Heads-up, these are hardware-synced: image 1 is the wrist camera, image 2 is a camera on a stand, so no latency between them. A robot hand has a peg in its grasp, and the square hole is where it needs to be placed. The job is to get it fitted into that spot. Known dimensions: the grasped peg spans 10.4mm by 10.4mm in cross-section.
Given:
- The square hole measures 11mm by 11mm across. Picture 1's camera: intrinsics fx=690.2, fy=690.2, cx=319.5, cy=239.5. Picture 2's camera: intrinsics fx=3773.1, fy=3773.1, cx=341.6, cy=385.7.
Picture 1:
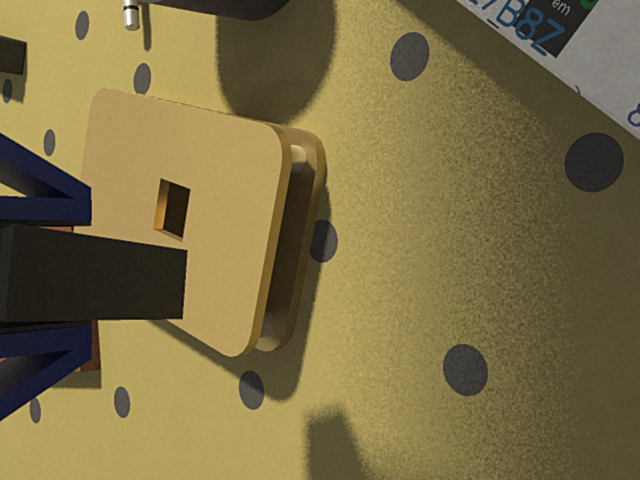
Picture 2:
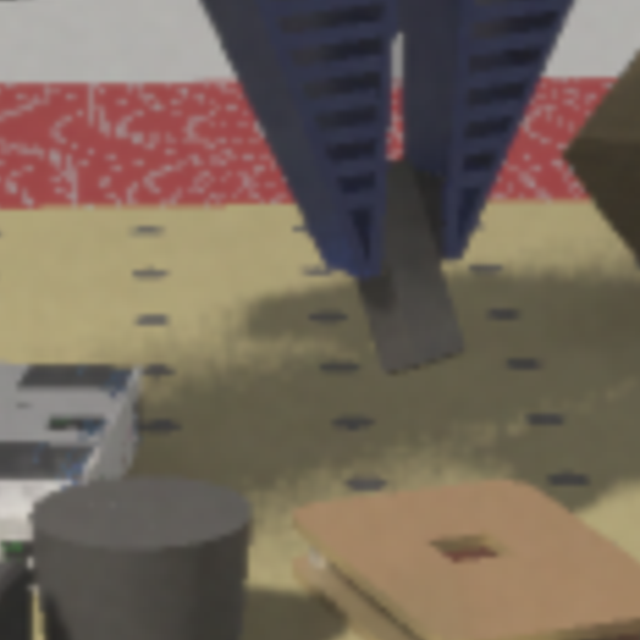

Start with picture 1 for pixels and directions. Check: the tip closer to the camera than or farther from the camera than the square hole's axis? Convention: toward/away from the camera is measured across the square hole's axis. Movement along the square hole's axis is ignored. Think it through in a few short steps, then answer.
Picture 1: tip at (159, 283), square hole at (171, 209)
Picture 2: tip at (425, 364), square hole at (471, 547)
Let g be the gap along the axis, d the offset away from picture 1's camera, and s the offset downward in picture 1
s ≈ 12.9 mm
In picture 1 it looks 1.4 mm out along the axis: 0.83 g + 0.56 d - 0.03 s = 1.4
In picture 2 it looks 30.4 mm out along the axis: 0.94 g - 0.26 d + 0.21 s = 30.4
Solving: g = 21.5 mm, d = -28.7 mm
Final answer: Closer
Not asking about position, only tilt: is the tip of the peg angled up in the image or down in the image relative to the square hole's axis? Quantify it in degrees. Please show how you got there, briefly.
Tip at (159, 283)
20 mm back along its center line: (64, 276)
If it were straight, that would be at (29, 289)
The difference has a component of 14.9 px up in the image
At about 7.73 px/mm, that's 14.9 / 7.73 = 1.9 mm
Its rear end leans asin(1.9 / 20) = 5° that way, so its tip points down in the image
Final answer: Down, 5 deg
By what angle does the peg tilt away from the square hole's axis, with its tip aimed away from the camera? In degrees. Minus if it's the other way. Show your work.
If it were straight, the peg would be seen about 57° from end-on
It's seen about 36° from end-on
Its rear end leans 57 - 36 = 21° closer to the camera, so its tip points farther from the camera
Final answer: 21
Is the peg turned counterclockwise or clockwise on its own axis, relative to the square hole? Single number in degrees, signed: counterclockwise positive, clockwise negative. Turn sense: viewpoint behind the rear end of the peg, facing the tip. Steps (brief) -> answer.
Across its tip, its midline runs from (157, 312) to (161, 254)
Matched to the square hole, that would run from (150, 311) to (167, 255)
So it's rolled about 15° counterclockwise
Final answer: 15
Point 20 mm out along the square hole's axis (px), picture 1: (78, 205)
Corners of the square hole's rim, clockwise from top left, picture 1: (160, 177), (190, 189), (182, 242), (152, 229)
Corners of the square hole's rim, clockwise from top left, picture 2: (426, 541), (488, 532), (516, 553), (453, 562)
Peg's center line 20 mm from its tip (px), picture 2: (391, 250)
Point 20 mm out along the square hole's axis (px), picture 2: (472, 428)
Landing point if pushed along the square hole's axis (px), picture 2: (424, 487)
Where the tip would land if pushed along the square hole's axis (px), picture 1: (264, 277)
